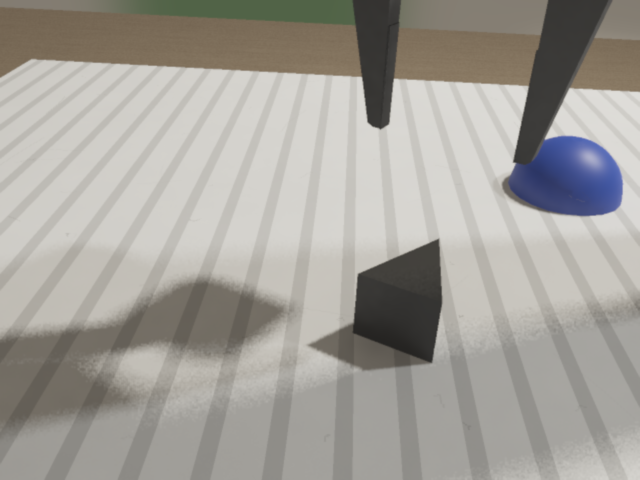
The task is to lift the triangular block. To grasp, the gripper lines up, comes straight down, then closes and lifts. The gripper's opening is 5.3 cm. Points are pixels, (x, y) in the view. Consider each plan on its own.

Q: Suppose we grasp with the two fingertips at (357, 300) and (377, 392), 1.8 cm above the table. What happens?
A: A finger hits the triangular block on the way in.

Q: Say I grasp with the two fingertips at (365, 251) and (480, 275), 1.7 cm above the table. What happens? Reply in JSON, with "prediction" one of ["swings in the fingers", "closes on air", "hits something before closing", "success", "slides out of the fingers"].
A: {"prediction": "success"}

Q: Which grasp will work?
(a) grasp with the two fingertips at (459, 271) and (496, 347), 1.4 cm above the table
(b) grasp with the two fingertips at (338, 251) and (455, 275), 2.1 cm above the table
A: (b)
